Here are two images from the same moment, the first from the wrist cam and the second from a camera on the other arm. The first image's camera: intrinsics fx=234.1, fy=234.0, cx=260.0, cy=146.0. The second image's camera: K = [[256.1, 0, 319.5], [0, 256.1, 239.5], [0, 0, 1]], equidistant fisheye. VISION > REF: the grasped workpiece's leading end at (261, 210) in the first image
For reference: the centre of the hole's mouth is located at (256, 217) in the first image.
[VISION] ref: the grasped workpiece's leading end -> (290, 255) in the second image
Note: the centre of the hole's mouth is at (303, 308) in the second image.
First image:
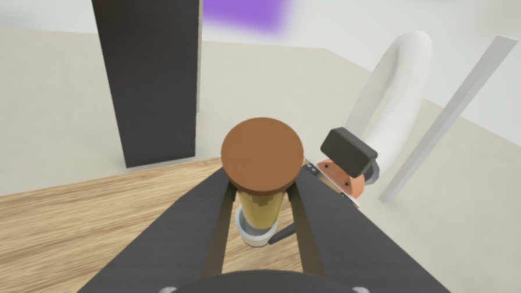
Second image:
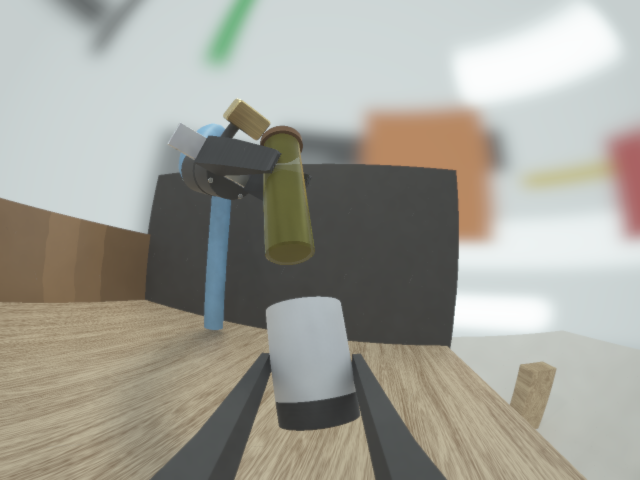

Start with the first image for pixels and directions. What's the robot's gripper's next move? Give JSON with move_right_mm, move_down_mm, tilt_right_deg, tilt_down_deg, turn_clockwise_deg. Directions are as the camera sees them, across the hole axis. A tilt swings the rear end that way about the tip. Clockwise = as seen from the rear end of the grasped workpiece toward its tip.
{"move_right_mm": -4.1, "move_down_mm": -1.2, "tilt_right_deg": 0, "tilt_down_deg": 0, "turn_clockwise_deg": 0}
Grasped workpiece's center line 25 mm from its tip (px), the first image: (261, 201)
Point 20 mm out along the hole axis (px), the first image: (256, 212)
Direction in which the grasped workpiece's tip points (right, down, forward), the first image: [0.00, 0.48, 0.88]
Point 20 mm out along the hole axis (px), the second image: (298, 272)
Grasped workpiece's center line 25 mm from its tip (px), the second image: (286, 217)
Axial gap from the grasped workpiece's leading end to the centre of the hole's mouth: 29.4 mm
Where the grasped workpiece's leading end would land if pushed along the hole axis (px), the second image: (296, 308)
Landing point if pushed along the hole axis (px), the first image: (261, 219)
